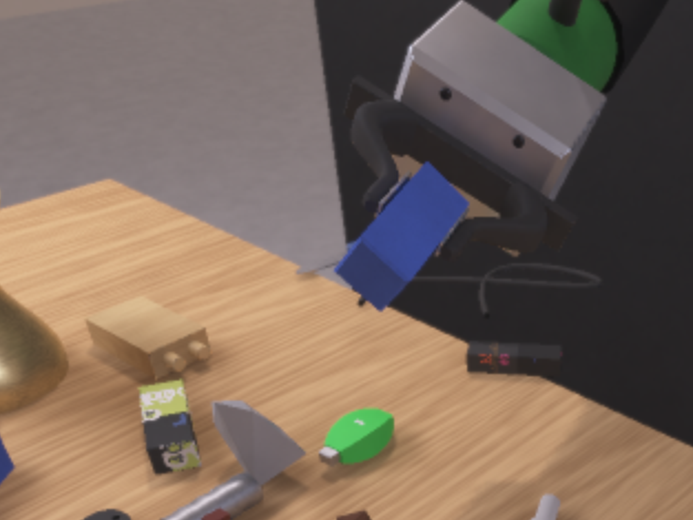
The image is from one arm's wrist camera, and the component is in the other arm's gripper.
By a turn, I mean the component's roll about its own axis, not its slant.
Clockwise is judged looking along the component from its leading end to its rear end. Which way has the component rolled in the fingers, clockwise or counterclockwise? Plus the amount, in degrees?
15.3 degrees clockwise
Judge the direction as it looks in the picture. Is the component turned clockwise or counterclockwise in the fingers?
clockwise
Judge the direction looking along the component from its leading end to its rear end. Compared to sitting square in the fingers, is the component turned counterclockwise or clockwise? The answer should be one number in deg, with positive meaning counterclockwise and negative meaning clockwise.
-15.3
